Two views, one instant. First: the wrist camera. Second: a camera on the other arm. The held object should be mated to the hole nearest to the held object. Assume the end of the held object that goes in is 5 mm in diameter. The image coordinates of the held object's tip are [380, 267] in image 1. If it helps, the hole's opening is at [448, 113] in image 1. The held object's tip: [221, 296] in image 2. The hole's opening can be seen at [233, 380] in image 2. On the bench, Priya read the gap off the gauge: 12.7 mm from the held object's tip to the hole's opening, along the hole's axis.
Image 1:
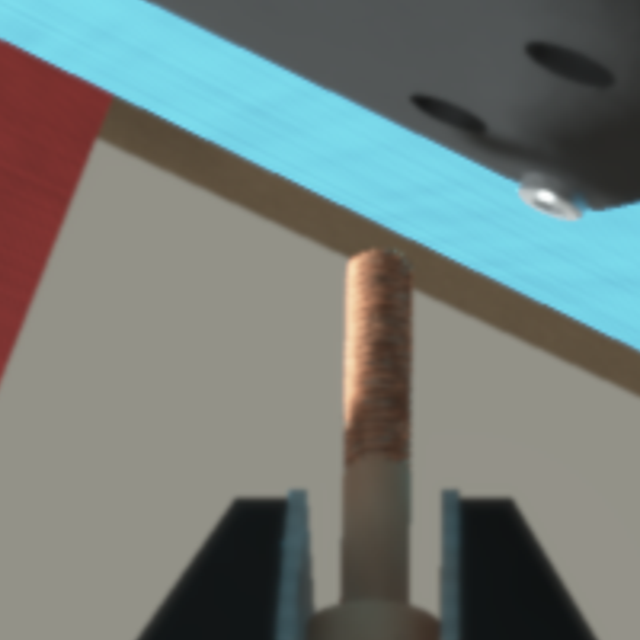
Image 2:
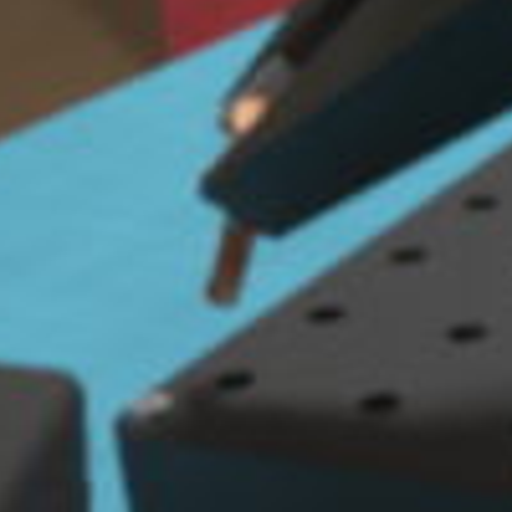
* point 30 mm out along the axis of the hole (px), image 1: [304, 484]
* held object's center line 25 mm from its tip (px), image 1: [375, 564]
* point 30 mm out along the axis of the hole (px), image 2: [203, 179]
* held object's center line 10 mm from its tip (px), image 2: [235, 246]
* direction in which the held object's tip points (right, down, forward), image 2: [-0.31, 0.68, 0.66]
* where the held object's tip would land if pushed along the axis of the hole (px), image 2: [234, 379]
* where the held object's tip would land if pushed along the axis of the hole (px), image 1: [441, 111]
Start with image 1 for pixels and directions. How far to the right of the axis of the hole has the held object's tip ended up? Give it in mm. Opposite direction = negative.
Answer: -1
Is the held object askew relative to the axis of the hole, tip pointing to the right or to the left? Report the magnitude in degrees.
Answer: left, 17°
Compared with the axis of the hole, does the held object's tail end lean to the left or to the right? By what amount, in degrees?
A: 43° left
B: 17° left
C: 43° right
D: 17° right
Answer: D
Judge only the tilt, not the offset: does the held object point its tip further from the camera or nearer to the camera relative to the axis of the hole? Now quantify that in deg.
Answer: further, 27°
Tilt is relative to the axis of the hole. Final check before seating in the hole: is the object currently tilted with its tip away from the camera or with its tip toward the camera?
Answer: It is tilted with its tip 27° away from the camera.
